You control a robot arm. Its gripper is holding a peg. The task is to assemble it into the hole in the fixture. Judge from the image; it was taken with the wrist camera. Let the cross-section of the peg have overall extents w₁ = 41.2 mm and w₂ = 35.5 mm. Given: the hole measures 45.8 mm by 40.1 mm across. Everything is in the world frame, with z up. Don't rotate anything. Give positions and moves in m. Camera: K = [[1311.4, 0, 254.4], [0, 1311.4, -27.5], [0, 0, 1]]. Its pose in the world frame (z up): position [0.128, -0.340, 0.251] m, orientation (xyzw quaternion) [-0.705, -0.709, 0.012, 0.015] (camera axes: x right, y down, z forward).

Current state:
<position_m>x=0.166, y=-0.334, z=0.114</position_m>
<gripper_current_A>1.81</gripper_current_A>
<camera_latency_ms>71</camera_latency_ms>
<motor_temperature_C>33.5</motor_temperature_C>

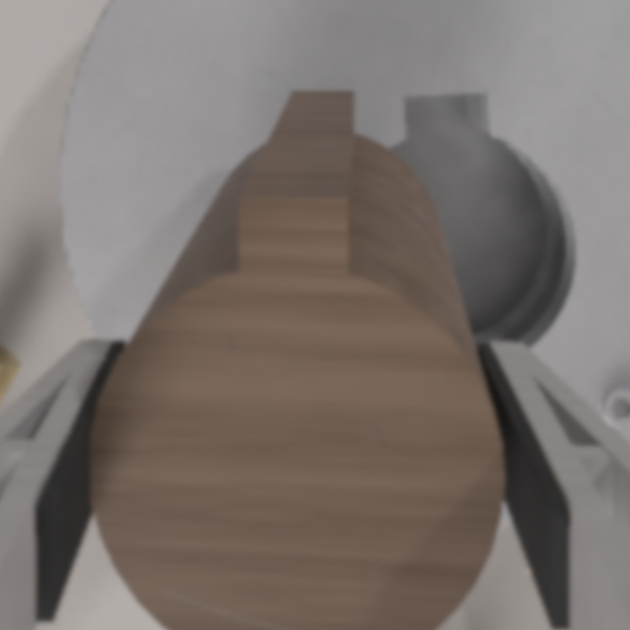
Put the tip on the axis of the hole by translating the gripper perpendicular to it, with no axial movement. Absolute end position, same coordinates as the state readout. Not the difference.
x=0.170, y=-0.311, z=0.114
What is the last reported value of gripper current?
1.81 A
